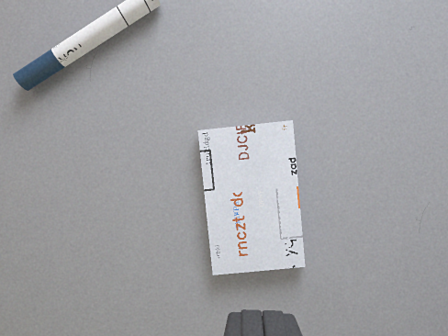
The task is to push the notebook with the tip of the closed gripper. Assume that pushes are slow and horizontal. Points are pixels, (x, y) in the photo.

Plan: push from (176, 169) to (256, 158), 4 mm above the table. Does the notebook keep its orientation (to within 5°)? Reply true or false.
false
